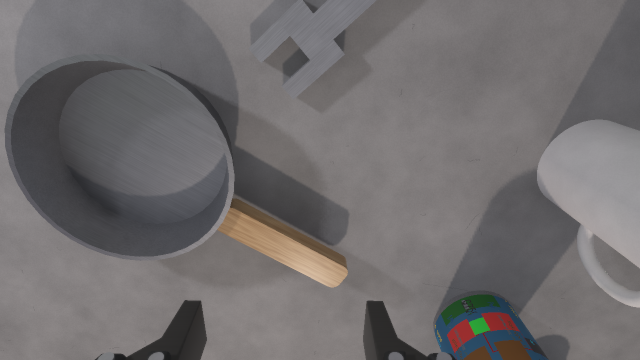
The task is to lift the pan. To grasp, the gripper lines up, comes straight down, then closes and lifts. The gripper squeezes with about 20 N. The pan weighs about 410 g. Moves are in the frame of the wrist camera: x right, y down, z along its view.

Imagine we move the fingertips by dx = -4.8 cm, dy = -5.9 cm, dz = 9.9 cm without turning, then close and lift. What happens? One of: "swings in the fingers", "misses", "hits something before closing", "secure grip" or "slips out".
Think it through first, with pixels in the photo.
Open fingertips: (180, 174) and (274, 175)
Their height above the table: 2.5 cm
Way in: clear.
The fingers overlap it by 1.0 cm from their tips.
Width at the pads: 0.7 cm
Once gripped, the pads press on it about 10° from head-on.
Weight: about 410 g
Center of mass: (150, 163), 6.0 cm horizontally from the middle of where it's gripped
That's more twist than the pads can resist.
Answer: swings in the fingers

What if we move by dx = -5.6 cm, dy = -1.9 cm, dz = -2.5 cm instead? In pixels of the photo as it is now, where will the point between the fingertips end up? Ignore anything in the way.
(104, 294)

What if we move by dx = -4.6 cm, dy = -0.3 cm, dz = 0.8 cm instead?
(176, 306)
